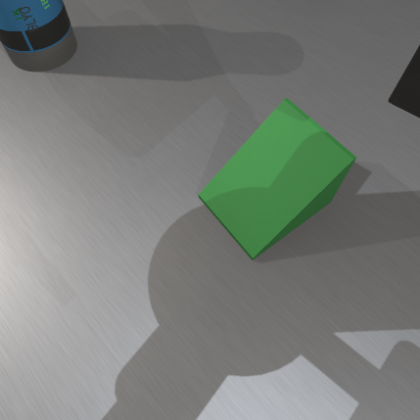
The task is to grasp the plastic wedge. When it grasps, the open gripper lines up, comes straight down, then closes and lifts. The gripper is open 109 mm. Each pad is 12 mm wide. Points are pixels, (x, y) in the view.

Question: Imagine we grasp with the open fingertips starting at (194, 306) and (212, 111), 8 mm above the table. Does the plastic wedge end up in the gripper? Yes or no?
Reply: No
